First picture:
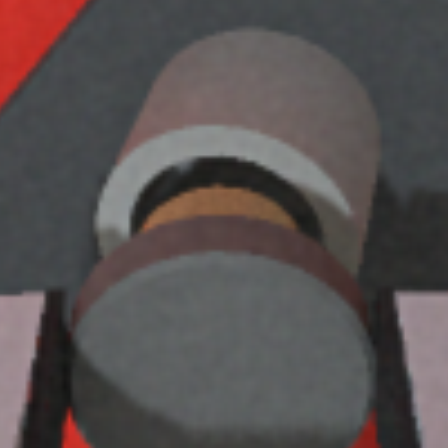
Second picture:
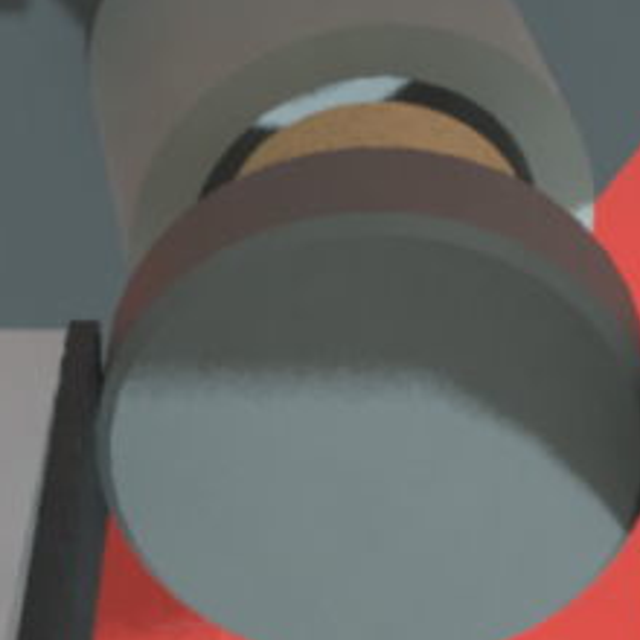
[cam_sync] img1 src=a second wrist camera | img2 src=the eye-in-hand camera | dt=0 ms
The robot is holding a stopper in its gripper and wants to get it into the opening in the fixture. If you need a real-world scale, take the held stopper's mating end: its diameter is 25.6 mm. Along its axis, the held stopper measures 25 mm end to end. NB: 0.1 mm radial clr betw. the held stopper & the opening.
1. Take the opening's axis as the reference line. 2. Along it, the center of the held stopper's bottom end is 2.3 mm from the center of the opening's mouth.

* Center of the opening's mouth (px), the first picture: [226, 242]
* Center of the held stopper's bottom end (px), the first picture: [219, 260]
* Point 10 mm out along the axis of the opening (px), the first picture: [211, 287]
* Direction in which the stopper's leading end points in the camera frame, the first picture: [0.00, -0.42, 0.91]
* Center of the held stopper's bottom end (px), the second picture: [376, 234]
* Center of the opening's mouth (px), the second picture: [364, 233]
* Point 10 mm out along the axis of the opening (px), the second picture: [392, 311]
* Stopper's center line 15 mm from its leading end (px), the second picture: [376, 360]
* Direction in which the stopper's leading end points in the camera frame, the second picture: [0.00, -0.42, 0.91]
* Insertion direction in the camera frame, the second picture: [-0.20, -0.40, 0.89]
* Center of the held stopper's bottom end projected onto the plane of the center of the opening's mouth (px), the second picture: [370, 217]
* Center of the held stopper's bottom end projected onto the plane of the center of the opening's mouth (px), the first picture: [223, 250]

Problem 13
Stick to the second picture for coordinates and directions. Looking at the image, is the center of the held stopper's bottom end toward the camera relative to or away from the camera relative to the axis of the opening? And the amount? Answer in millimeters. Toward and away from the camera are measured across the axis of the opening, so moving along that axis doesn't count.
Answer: 1.2 mm toward

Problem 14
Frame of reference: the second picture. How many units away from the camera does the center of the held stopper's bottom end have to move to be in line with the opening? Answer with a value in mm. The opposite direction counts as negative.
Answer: 1.2

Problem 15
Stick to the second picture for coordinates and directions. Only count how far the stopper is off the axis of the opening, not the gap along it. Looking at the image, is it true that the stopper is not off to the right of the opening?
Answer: No

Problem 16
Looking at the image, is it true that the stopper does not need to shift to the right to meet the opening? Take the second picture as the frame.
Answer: Yes

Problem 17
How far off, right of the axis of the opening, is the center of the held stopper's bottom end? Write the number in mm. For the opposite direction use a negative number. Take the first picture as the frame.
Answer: 0.0

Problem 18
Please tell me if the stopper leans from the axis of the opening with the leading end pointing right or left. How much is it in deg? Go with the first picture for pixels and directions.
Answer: 11° left

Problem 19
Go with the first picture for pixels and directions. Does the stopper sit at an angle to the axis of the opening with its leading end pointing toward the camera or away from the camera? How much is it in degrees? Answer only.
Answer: 4° away
